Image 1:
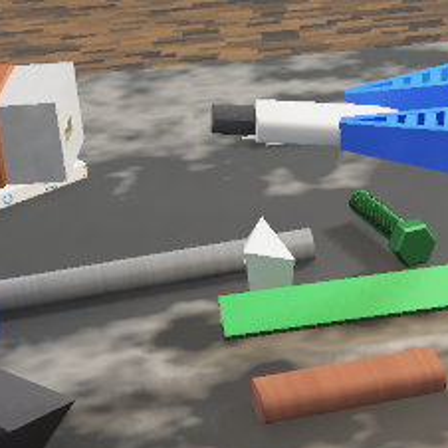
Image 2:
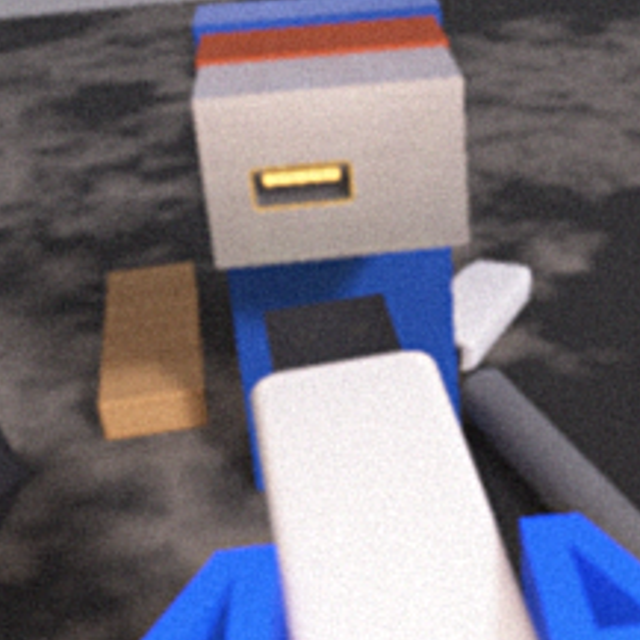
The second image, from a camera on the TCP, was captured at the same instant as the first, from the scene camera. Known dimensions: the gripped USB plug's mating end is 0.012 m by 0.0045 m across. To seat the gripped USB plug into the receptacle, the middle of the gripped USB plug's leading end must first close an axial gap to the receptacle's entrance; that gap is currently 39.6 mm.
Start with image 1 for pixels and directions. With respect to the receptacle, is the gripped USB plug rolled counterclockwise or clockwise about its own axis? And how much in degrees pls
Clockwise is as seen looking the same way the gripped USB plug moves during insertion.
counterclockwise, 0.9°
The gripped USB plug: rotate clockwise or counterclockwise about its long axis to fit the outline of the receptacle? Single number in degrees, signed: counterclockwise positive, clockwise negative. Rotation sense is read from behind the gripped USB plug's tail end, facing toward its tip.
-0.9
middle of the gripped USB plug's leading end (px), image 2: (325, 319)
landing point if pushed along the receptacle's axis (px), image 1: (68, 128)
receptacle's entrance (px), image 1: (68, 129)
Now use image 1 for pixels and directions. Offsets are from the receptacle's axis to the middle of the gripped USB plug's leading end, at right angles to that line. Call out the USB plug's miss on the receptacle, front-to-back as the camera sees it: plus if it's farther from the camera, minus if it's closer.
+1 mm
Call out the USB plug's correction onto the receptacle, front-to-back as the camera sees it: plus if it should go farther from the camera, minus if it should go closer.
-1 mm
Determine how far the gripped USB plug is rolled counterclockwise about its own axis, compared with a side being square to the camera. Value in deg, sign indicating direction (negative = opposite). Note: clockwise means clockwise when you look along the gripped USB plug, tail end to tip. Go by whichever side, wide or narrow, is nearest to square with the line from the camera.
+20.7
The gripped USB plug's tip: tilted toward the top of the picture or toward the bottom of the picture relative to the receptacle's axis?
up
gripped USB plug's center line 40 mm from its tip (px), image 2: (407, 628)
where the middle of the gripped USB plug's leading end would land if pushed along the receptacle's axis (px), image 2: (312, 184)
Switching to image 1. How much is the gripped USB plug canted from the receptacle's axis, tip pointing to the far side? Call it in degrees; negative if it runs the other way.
-8.1
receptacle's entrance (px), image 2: (302, 185)
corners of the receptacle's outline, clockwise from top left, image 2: (251, 171), (349, 162), (352, 199), (256, 208)
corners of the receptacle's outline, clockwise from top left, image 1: (70, 113), (72, 130), (66, 146), (63, 129)
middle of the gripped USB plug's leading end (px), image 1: (211, 118)
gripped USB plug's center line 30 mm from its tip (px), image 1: (320, 123)
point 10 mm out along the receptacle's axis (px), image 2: (304, 213)
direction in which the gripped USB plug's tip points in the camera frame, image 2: [-0.21, -0.57, 0.80]
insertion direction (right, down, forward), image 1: [-1.00, 0.06, 0.05]
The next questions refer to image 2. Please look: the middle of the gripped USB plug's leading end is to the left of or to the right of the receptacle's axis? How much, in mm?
right, 1 mm
